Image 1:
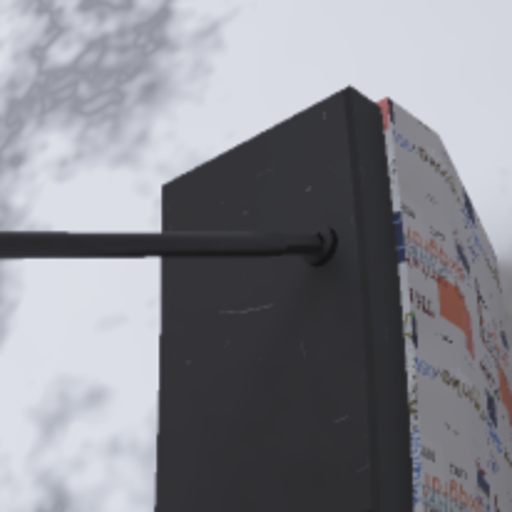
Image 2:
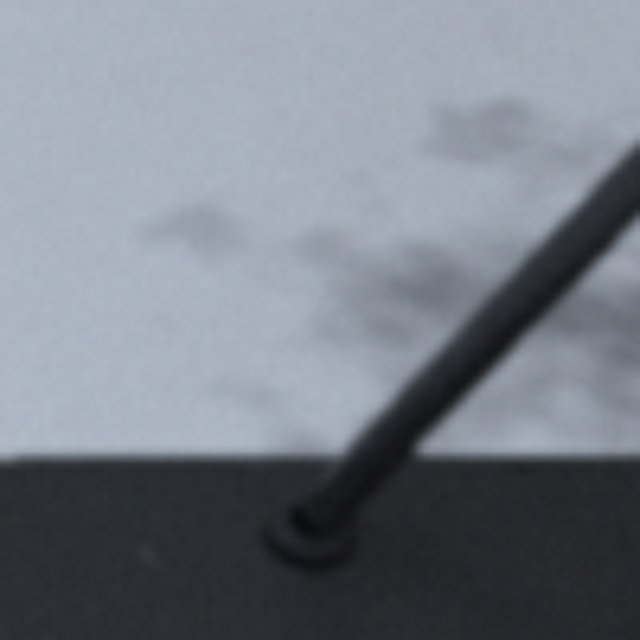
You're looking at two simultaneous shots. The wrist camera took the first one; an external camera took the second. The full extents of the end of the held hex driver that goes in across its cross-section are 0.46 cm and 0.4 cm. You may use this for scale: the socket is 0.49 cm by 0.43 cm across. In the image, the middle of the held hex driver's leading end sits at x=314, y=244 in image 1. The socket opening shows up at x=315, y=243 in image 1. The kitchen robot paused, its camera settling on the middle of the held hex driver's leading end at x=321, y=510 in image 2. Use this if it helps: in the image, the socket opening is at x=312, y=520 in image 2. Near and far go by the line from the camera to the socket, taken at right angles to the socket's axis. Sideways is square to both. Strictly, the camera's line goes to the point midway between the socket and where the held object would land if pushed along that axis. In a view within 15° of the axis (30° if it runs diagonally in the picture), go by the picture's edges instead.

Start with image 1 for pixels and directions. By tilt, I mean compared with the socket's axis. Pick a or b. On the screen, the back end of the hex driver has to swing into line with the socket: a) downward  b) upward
b
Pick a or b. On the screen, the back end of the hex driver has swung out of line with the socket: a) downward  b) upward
a
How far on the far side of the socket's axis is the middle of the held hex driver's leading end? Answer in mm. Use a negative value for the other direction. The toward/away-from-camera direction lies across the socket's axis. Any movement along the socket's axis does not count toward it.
-0.8
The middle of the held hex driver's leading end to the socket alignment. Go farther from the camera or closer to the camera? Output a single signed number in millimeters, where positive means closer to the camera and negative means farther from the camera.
-0.8
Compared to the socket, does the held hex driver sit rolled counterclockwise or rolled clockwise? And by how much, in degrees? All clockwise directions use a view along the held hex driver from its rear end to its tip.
Can't tell exactly from this view: somewhere between 49.0 degrees clockwise and 13.0 degrees clockwise. I'd look again from closer, or from another side.
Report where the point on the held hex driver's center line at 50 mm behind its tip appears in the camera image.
x=112, y=245
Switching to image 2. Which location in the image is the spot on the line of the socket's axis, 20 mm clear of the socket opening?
x=346, y=368
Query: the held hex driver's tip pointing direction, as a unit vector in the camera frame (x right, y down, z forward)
[-0.51, 0.47, 0.72]
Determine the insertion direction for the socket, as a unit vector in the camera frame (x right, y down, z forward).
[-0.21, 0.64, 0.74]
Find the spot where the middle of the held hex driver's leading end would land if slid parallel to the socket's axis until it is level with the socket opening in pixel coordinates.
x=320, y=516
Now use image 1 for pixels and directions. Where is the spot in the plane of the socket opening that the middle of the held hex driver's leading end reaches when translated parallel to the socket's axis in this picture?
x=317, y=246
